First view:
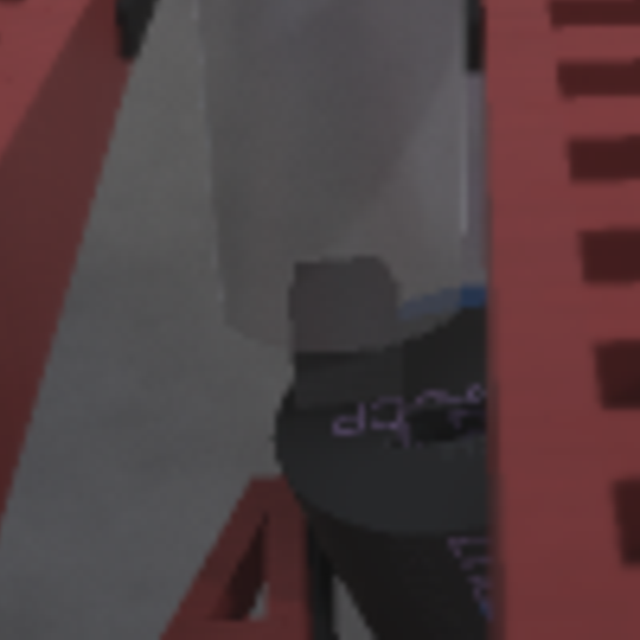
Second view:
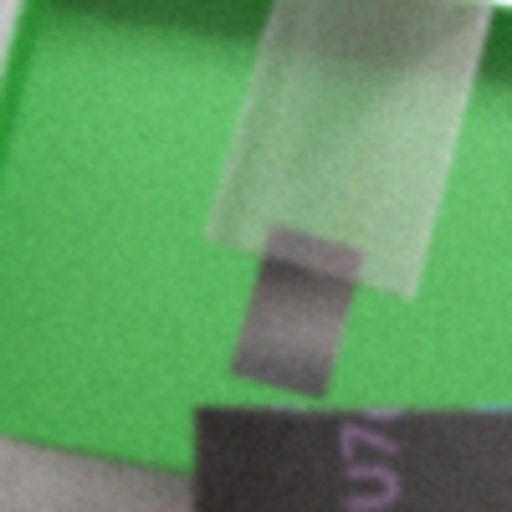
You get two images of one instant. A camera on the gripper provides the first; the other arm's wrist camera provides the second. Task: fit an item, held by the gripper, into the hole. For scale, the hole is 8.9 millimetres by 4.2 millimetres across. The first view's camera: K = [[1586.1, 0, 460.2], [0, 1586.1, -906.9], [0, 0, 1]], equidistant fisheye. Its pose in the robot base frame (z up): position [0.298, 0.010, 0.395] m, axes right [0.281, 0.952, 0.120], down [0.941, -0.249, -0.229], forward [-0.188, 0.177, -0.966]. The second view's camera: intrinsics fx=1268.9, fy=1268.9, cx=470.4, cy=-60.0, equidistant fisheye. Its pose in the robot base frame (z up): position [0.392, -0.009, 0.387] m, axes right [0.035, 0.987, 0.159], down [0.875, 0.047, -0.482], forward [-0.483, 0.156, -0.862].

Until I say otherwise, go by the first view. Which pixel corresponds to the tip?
(345, 389)

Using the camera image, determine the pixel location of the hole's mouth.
(443, 421)

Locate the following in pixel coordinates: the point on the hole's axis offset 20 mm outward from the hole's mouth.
(370, 251)

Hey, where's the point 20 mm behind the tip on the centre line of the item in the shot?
(338, 216)

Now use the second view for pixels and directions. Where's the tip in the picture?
(274, 386)

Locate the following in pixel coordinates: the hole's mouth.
(358, 410)

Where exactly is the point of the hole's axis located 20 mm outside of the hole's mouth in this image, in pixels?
(359, 175)

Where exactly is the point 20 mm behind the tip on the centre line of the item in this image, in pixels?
(336, 170)

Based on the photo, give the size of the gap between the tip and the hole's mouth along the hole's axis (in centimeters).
0.2

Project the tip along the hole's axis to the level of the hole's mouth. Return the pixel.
(274, 407)

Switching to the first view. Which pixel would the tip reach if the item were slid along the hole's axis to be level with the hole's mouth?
(352, 403)

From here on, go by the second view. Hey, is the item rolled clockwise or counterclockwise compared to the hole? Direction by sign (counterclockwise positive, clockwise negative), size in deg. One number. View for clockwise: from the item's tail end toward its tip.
13

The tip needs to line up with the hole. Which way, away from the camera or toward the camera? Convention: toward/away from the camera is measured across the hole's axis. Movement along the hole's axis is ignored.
toward

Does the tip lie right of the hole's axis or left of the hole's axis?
left

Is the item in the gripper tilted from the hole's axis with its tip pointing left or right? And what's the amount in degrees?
15° left

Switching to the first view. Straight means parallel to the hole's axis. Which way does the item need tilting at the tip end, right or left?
Right

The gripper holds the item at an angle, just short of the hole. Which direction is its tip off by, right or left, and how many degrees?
Left, 14 degrees
